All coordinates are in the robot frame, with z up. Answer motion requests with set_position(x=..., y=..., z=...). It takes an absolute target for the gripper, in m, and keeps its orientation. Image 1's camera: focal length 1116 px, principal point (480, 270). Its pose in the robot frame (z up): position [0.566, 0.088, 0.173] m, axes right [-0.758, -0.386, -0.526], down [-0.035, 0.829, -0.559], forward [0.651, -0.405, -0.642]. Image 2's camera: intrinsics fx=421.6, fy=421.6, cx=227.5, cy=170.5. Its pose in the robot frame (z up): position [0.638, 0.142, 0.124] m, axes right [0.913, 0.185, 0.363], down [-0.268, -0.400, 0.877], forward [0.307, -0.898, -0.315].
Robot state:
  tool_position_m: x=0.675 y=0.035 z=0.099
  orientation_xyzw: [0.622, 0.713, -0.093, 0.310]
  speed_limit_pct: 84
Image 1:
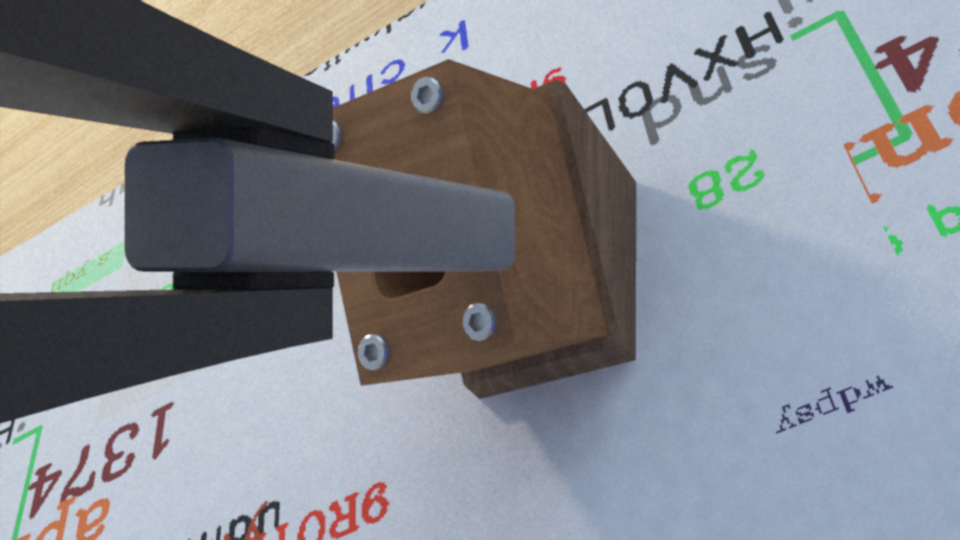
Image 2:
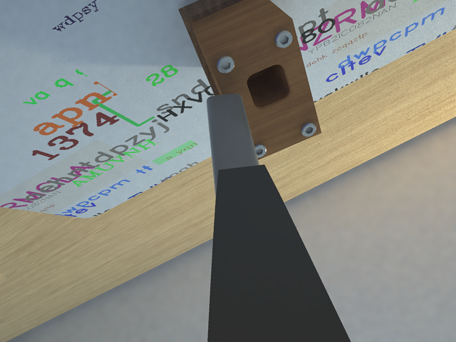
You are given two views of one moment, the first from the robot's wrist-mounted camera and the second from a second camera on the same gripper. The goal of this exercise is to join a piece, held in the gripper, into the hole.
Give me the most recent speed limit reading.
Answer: 84%
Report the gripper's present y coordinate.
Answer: 0.035
